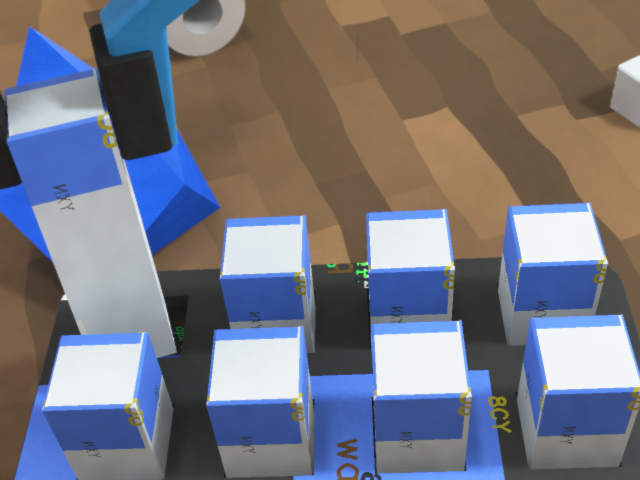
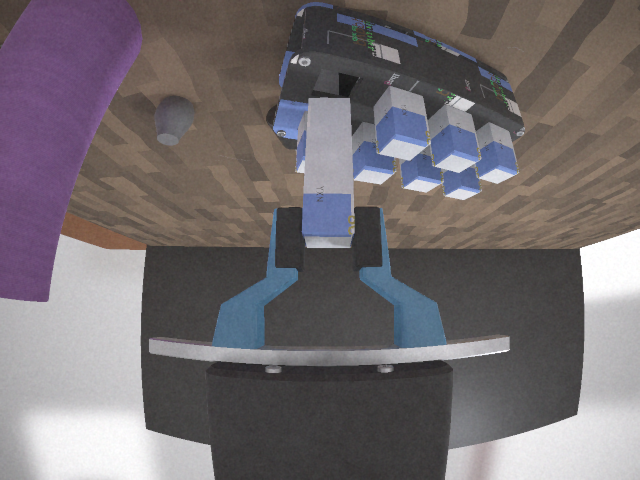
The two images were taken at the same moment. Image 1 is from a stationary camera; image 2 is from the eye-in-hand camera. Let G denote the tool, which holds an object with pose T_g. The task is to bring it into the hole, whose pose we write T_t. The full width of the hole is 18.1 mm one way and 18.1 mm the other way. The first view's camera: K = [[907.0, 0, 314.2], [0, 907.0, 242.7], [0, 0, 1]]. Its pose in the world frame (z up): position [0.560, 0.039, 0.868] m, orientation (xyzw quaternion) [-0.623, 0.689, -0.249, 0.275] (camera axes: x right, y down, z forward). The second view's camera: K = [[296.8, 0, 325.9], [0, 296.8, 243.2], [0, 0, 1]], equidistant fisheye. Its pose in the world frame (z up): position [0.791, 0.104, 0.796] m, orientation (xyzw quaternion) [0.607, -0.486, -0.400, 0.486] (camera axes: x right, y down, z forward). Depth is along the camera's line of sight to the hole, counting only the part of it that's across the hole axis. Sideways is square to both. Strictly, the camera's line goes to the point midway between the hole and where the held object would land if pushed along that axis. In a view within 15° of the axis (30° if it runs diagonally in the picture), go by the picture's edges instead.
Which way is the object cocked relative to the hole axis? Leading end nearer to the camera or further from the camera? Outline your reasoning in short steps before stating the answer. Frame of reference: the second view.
Leading end at [329, 110]
50 mm back along its center line: [328, 212]
If it were straight, that would be at [328, 216]
The difference has a component of 3.5 px nearer to the camera
At about 0.81 px/mm, that's 3.5 / 0.81 = 4.3 mm
Its back end leans asin(4.3 / 50) = 5° that way, so its leading end points further from the camera
=> Further
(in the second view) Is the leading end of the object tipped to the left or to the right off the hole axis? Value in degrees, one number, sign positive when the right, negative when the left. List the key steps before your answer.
Leading end at [329, 110]
50 mm back along its center line: [328, 212]
If it were straight, that would be at [328, 216]
The difference has a component of 0.6 px to the right
At about 2.68 px/mm, that's 0.6 / 2.68 = 0.2 mm
Its back end leans asin(0.2 / 50) = 0° that way
=> 0
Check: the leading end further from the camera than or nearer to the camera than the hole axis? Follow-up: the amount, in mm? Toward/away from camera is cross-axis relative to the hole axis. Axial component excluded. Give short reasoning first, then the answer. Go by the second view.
The second view: leading end at [329, 110], hole at [336, 86]
The first view: leading end at [132, 337], hole at [146, 326]
Let g be the gap along the axis, d the offset away from the second view's camera, and s the offset to the right in the second view
s ≈ -2.9 mm
In the second view it looks 10.7 mm out along the axis: 0.74 g + 0.67 d + 0.01 s = 10.7
In the first view it looks -1.1 mm out along the axis: 0.65 g - 0.76 d - 0.05 s = -1.1
Solving: g = 7.3 mm, d = 7.9 mm
=> 7.9 mm further
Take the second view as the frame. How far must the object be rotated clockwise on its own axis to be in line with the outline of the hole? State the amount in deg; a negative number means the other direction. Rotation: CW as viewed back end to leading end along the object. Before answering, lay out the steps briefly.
Across its leading end, its midline runs from [311, 110] to [347, 110]
Matched to the hole, that would run from [311, 106] to [346, 113]
So it's rolled about 17° anticlockwise
=> 17
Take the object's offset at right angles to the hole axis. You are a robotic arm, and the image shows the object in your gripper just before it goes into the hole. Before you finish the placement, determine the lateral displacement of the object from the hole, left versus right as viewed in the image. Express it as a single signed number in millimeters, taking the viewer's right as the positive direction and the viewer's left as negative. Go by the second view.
-2.9 mm
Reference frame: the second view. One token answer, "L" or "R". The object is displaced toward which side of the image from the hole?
L
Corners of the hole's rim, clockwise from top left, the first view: [113, 298], [188, 295], [180, 357], [100, 360]
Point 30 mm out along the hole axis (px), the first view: [116, 237]
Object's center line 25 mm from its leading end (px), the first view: [104, 253]
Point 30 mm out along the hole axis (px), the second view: [336, 143]
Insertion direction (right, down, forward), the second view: [0.01, -0.98, 0.21]
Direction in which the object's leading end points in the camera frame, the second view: [0.01, -0.96, 0.29]
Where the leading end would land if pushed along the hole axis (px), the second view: [329, 98]
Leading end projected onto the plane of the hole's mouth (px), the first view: [139, 356]
